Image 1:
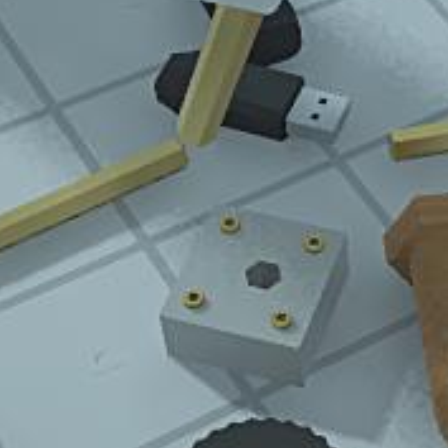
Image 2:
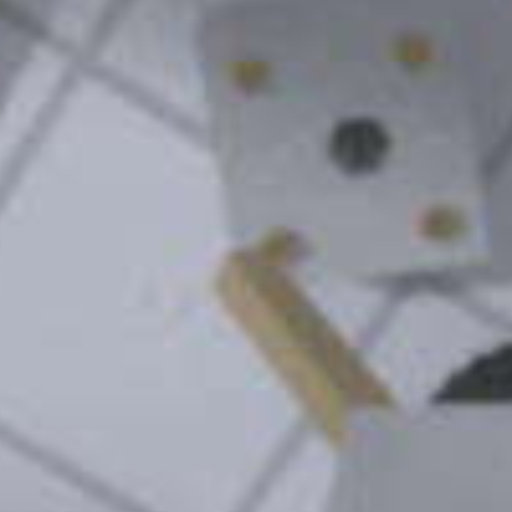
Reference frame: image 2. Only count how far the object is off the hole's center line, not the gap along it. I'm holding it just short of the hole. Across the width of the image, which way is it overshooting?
To the left.
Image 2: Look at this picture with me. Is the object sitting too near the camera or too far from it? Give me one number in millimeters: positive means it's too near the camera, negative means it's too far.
-2 mm
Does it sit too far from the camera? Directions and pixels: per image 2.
Yes.
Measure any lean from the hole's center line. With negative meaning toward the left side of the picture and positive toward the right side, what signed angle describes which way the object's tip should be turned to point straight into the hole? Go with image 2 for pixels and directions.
+21.4°
